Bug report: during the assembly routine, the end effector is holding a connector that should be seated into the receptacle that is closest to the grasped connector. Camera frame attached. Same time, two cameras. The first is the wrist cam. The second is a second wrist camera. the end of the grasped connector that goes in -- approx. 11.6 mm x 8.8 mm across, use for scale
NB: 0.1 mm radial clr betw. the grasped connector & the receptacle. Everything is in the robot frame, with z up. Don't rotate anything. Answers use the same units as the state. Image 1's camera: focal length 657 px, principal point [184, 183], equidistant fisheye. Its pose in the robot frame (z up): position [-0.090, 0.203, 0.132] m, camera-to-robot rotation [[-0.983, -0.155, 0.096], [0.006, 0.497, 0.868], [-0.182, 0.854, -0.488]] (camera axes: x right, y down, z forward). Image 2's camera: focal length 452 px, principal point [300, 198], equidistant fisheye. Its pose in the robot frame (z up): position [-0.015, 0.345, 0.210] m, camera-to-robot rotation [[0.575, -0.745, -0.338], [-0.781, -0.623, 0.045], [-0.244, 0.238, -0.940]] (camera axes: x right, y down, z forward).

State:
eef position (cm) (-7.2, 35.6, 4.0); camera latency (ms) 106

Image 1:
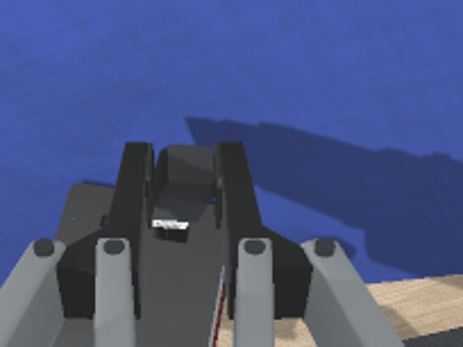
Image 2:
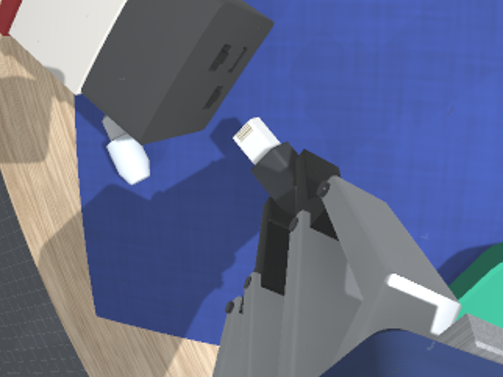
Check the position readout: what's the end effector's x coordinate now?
-7.2

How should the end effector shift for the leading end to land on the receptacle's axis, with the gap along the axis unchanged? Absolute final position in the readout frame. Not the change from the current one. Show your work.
Now at (-7.2, 35.6, 4.0)
Move by (0.0, 0.0, -0.5)
x: -7.2 + 0.0 = -7.2
y: 35.6 + 0.0 = 35.6
z: 4.0 - 0.5 = 3.5
=> (-7.2, 35.6, 3.5)

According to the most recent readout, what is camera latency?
106 ms

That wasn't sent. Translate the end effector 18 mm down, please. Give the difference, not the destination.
(0.0, 0.0, -1.8)
